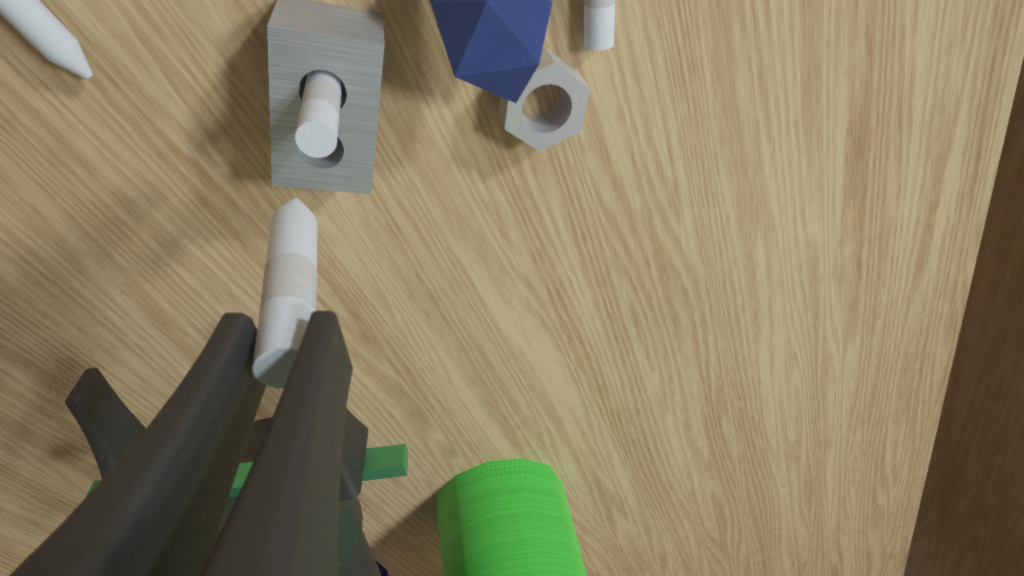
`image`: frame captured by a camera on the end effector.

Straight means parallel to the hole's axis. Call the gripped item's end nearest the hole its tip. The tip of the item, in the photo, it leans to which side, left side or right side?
left
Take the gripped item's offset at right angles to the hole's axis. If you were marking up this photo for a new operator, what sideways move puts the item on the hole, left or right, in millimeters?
Right, 4 mm
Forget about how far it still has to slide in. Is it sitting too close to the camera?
Yes
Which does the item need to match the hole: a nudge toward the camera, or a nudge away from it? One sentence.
It needs a nudge away from the camera.
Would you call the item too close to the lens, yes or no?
Yes
